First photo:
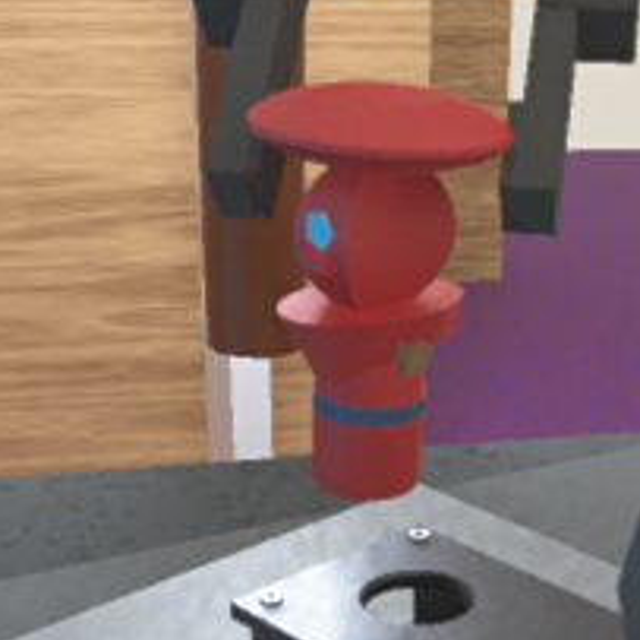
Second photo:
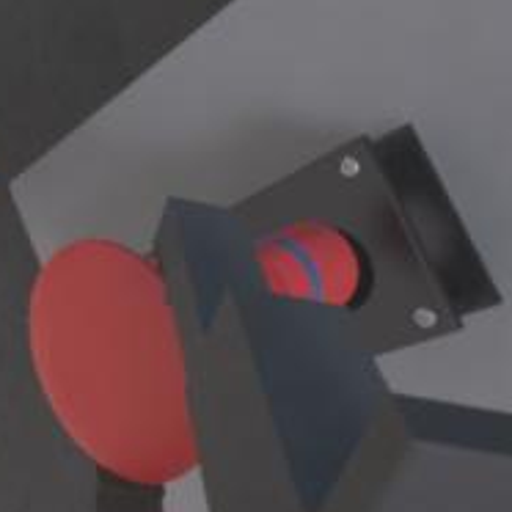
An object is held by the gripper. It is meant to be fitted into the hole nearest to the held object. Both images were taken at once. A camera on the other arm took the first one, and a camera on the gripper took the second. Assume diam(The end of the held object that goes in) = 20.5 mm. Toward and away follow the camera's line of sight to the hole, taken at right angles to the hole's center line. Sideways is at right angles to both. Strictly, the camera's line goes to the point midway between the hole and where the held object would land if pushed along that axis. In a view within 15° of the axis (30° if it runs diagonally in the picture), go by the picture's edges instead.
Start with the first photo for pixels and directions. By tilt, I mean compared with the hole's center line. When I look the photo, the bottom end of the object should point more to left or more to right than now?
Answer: right
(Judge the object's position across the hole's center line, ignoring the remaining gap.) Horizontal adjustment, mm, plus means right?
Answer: 10.1 mm
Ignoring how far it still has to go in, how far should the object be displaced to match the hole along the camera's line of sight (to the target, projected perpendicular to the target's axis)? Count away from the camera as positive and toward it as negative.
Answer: -6.5 mm
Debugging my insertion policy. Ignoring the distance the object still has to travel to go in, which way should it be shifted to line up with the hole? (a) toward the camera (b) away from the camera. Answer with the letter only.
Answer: a
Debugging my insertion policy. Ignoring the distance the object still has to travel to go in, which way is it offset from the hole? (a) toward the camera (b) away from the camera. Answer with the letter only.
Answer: b
